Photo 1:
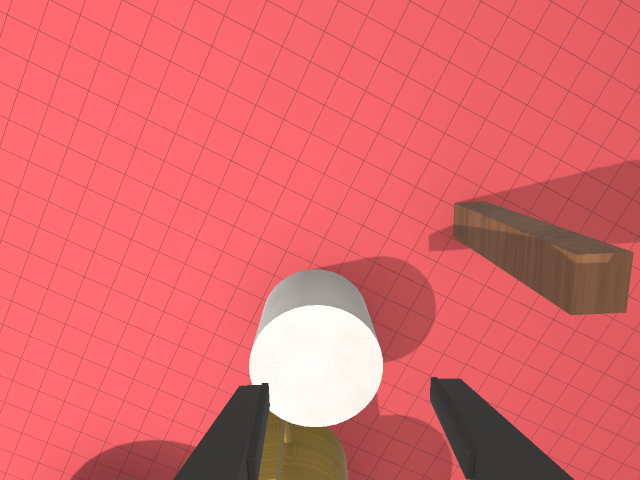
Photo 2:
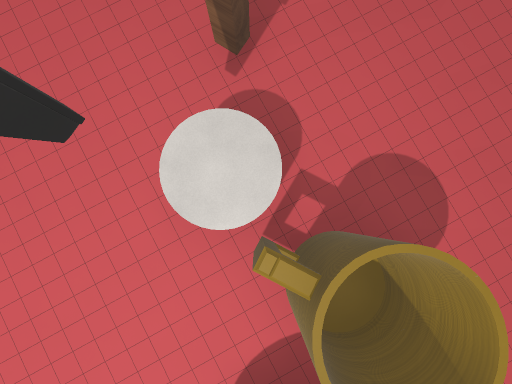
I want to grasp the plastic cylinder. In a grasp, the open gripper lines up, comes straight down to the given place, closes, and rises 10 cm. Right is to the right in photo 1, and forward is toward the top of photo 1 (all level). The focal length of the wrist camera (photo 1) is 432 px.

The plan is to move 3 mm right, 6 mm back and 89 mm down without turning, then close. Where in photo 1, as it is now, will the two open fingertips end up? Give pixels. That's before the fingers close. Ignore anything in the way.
(290, 307) and (388, 304)

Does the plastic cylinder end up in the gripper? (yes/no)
no

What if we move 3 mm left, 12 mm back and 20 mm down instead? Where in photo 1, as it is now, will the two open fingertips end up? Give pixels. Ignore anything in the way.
(266, 393) and (405, 388)

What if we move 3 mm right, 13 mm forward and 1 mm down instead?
(277, 353) and (439, 348)
